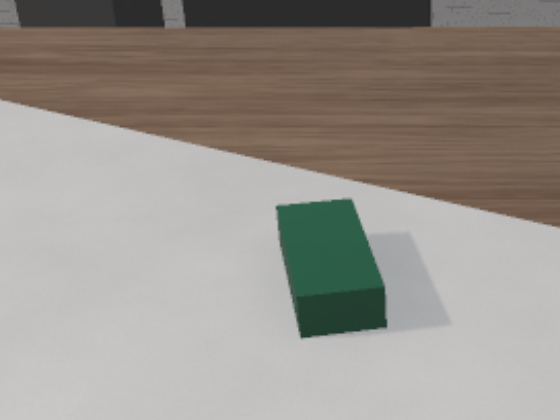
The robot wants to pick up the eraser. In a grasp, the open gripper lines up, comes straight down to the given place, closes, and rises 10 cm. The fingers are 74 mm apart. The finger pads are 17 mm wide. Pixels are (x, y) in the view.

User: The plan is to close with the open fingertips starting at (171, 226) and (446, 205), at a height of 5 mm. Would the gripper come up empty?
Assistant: No
